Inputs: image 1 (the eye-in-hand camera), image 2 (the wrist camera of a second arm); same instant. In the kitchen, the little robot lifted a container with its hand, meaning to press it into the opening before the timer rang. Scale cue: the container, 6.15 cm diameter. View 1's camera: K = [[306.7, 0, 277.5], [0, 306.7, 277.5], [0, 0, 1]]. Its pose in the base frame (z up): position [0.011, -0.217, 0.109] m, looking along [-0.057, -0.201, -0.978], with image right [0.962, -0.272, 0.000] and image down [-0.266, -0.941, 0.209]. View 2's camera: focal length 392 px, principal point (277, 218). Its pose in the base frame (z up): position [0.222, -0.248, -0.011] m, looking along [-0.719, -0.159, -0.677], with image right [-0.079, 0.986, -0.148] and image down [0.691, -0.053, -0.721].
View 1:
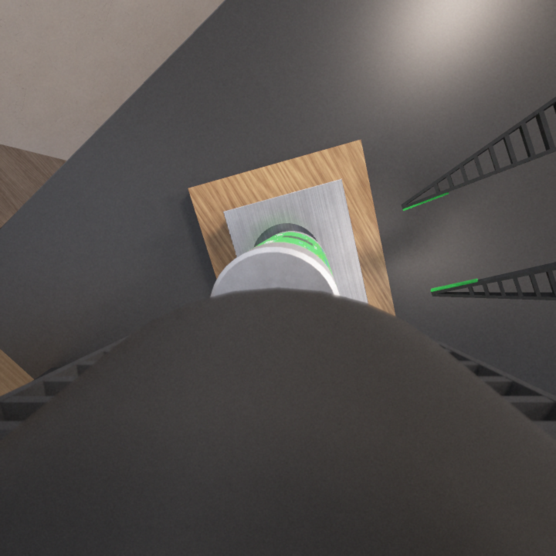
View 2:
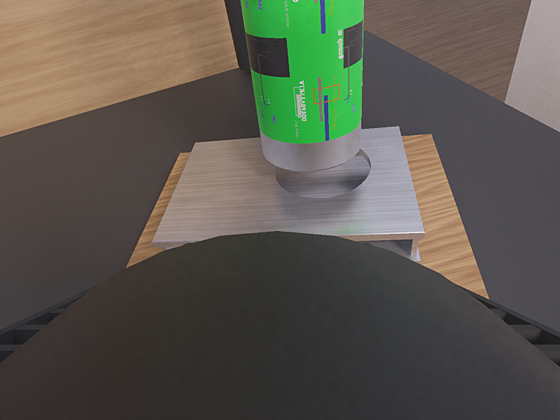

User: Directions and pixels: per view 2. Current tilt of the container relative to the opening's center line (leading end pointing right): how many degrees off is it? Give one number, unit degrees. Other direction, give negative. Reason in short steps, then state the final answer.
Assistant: Leading end at (311, 148)
50 mm back along its center line: (306, 68)
If it were straight, that would be at (303, 71)
The difference has a component of 3.4 px right
At about 1.82 px/mm, that's 3.4 / 1.82 = 1.9 mm
Its back end leans asin(1.9 / 50) = 2° that way, so its leading end points left
So: -2

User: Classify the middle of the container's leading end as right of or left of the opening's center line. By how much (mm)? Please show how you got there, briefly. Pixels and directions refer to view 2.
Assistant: Leading end at (311, 148), opening at (321, 166)
Gap along the axis ≈ 16.9 mm
Pushed straight in, it lands at (313, 169)
Its miss has a component of 8.6 px left
Scale that way ≈ 1.51 px/mm
Offset = 8.6 / 1.51 = 5.7 mm
So: 5.7 mm left

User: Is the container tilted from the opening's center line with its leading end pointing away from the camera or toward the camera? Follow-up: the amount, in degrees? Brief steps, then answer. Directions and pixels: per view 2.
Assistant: If it were straight, the container would be seen about 57° from end-on
It's seen about 62° from end-on
Its back end leans 62 - 57 = 5° away from the camera, so its leading end points toward the camera
So: 5 degrees toward

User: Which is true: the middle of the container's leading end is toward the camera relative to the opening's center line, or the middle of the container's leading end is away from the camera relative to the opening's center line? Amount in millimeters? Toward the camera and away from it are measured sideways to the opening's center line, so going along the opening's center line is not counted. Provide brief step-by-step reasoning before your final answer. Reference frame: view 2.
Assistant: Leading end at (311, 148), opening at (321, 166)
Gap along the axis ≈ 16.9 mm
Pushed straight in, it lands at (313, 169)
Its miss has a component of 1.8 px toward the camera
Scale that way ≈ 0.9 px/mm
Offset = 1.8 / 0.9 = 2.0 mm
So: 2.0 mm toward
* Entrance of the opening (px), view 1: (286, 258)
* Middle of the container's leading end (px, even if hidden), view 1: (291, 266)
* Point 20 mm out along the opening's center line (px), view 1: (287, 262)
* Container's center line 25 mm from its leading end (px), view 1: (289, 272)
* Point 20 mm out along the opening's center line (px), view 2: (319, 141)
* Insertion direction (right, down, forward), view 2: [0.15, 0.72, 0.68]
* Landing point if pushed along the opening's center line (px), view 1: (290, 263)

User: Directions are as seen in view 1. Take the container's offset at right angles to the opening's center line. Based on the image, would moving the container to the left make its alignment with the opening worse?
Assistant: No

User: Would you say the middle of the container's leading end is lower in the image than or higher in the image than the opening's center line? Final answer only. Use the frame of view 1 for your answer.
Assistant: Lower

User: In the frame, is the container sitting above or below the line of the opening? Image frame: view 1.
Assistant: Below
